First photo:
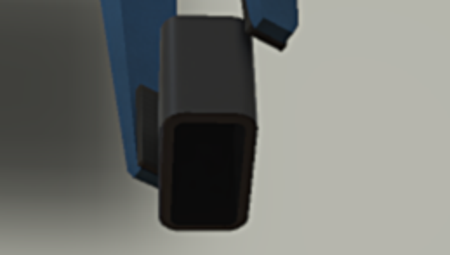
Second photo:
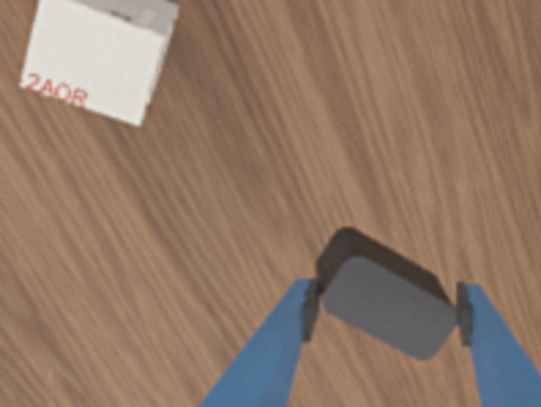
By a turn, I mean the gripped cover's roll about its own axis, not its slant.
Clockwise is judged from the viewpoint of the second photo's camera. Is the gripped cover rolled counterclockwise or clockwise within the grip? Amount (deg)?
31° clockwise
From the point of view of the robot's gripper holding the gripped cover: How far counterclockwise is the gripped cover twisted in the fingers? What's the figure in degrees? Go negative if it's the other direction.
-31
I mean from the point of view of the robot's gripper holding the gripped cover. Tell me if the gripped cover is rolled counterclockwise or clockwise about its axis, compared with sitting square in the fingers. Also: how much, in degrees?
31° clockwise
